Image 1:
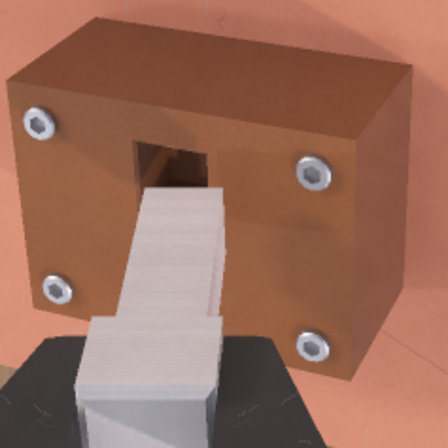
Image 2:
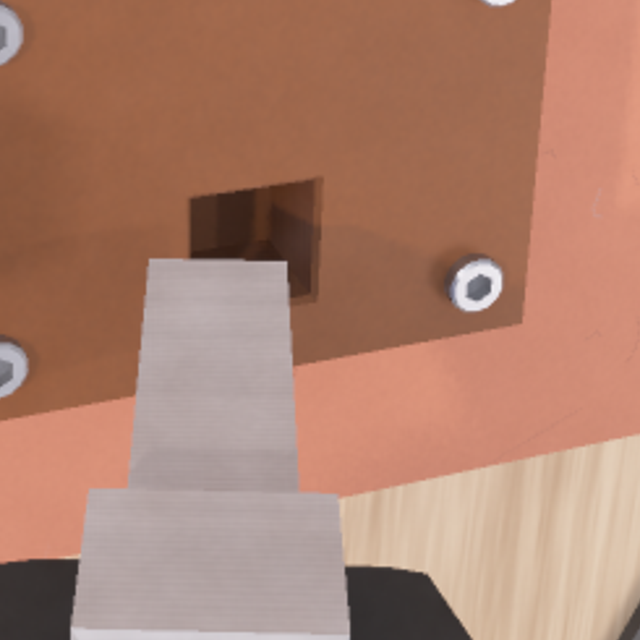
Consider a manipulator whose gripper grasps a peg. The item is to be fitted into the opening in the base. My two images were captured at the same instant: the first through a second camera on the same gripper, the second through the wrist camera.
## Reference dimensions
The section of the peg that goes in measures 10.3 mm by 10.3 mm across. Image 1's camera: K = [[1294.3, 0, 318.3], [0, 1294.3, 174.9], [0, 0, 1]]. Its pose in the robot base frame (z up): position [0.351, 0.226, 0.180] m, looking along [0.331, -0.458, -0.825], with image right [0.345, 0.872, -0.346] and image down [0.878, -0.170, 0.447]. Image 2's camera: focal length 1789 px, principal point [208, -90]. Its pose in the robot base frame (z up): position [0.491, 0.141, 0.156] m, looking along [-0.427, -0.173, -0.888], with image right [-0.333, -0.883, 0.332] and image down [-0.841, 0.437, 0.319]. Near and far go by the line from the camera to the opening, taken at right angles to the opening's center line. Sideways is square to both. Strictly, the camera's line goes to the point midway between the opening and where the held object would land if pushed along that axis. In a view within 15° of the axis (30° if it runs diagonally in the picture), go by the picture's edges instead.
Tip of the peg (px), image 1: [185, 220]
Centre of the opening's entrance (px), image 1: [172, 183]
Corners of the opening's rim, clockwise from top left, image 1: [135, 143], [205, 155], [208, 223], [140, 209]
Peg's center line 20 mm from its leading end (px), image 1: [171, 309]
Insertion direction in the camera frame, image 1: [0.35, -0.45, 0.82]
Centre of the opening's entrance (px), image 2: [253, 250]
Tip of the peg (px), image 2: [216, 320]
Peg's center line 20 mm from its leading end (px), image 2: [213, 481]
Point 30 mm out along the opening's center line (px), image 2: [414, 471]
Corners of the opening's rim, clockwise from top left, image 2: [192, 201], [317, 181], [312, 297], [189, 319]
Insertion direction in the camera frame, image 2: [-0.33, -0.32, 0.89]
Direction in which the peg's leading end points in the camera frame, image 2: [0.01, -0.30, 0.95]
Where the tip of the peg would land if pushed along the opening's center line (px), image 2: [179, 263]
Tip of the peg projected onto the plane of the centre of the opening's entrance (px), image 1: [213, 190]

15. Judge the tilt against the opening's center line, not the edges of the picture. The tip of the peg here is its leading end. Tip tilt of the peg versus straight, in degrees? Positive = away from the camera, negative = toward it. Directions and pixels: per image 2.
+12.3°

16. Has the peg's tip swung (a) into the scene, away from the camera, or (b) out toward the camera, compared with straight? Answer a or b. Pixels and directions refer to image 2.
a

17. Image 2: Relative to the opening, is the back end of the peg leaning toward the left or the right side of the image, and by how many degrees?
Toward the left side, 16.4 degrees

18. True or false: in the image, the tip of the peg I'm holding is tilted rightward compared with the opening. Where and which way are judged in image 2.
True

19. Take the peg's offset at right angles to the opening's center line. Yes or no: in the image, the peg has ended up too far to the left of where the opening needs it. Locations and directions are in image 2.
Yes

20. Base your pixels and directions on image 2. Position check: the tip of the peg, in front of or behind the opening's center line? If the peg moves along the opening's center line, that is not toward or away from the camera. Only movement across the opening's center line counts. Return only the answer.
In front

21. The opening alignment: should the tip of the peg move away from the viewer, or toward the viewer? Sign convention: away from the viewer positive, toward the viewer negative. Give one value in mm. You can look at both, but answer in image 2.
3.2
